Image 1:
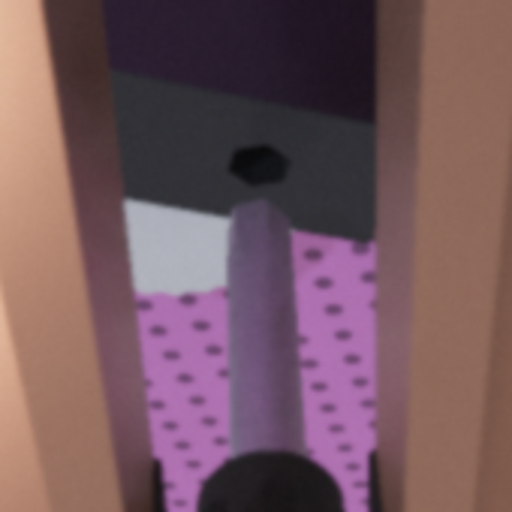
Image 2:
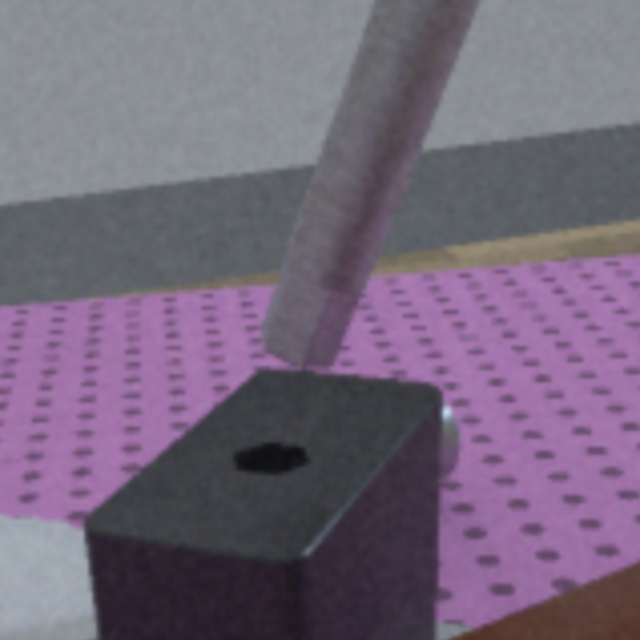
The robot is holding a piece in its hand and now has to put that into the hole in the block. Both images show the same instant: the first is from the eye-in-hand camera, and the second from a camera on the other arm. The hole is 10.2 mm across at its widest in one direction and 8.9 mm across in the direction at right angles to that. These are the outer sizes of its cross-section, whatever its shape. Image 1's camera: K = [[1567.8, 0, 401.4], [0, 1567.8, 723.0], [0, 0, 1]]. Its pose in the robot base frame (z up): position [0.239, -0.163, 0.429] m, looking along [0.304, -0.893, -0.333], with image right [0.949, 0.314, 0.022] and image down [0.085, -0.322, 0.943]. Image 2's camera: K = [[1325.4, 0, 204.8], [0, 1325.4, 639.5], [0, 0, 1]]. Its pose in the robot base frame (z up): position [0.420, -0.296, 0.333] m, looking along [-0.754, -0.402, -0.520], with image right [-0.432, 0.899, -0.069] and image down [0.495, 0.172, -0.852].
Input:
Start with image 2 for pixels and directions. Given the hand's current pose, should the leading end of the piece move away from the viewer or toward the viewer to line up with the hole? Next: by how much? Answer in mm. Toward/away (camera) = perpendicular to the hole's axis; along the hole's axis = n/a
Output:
0.6 mm away

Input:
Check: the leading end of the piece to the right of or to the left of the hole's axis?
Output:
right

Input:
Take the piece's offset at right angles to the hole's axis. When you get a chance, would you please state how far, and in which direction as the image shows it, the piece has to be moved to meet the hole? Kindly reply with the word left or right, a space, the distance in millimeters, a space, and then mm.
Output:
left 3.3 mm

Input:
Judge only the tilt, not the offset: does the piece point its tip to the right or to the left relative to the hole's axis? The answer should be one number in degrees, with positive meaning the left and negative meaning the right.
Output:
+21

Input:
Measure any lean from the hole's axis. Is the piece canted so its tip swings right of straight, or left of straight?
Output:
Left

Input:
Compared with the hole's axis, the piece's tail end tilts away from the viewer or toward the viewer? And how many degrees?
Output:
6° toward

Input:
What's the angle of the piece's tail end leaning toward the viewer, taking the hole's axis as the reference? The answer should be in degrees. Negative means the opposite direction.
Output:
+6

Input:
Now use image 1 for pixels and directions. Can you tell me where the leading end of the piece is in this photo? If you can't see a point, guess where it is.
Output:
[258, 224]

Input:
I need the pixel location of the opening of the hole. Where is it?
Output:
[259, 165]

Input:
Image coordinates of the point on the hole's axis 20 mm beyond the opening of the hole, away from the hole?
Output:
[258, 276]

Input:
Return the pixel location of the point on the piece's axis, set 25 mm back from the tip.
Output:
[262, 323]

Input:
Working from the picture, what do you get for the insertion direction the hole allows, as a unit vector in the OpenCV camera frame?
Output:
[-0.02, -0.94, 0.33]

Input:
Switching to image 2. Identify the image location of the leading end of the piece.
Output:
[294, 352]

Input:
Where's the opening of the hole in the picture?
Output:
[270, 458]

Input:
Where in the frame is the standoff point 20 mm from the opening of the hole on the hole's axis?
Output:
[263, 295]

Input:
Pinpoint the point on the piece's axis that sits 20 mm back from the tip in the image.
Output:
[357, 186]

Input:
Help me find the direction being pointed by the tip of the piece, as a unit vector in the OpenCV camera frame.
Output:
[-0.29, 0.75, 0.59]

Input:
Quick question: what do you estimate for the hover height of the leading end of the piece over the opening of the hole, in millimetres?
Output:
13.3

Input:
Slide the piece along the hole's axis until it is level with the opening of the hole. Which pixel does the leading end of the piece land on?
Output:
[298, 458]

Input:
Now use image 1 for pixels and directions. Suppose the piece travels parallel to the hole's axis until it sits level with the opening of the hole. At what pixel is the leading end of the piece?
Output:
[259, 150]
